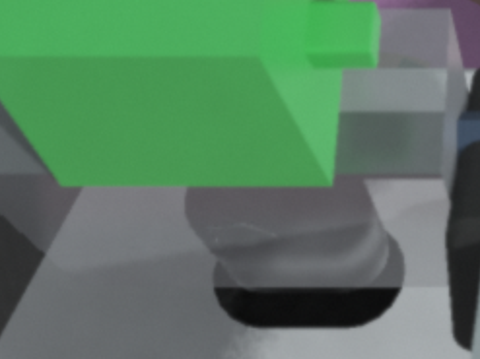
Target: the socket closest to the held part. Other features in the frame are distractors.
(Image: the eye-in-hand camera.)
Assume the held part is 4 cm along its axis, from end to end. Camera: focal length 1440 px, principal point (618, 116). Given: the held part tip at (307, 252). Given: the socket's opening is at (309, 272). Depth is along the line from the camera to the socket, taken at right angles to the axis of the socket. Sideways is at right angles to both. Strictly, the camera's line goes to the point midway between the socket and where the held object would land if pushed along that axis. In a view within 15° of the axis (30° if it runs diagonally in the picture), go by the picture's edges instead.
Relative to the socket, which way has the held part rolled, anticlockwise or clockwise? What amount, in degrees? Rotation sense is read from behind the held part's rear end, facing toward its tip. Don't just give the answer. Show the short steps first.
Across its tip, its midline runs from (230, 252) to (385, 252)
Matched to the socket, that would run from (230, 252) to (385, 252)
So it's rolled about 0°
Answer: 0°
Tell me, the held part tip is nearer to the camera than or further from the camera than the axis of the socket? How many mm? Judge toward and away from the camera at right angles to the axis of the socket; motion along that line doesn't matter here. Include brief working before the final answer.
Tip at (307, 252), socket at (309, 272)
Gap along the axis ≈ 2.7 mm
Pushed straight in, it lands at (315, 265)
Its miss has a component of 3.1 px further from the camera
Scale that way ≈ 13.2 px/mm
Offset = 3.1 / 13.2 = 0.2 mm
Answer: further, 0.2 mm
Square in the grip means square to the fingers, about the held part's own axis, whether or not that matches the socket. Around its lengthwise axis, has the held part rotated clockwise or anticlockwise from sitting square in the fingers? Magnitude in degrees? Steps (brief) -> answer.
Across its tip, its midline runs from (230, 252) to (385, 252)
Square in the fingers, that would run from (230, 252) to (385, 252)
So it's rolled about 0°
Answer: 0°
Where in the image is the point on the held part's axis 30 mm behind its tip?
(189, 55)
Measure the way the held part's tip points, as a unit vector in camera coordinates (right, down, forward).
[0.00, 0.41, 0.91]
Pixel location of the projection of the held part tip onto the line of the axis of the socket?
(301, 260)
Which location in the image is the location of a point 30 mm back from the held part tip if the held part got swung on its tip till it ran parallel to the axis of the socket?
(188, 54)
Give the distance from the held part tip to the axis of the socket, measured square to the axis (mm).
0.7 mm
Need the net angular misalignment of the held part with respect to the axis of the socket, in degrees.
0°
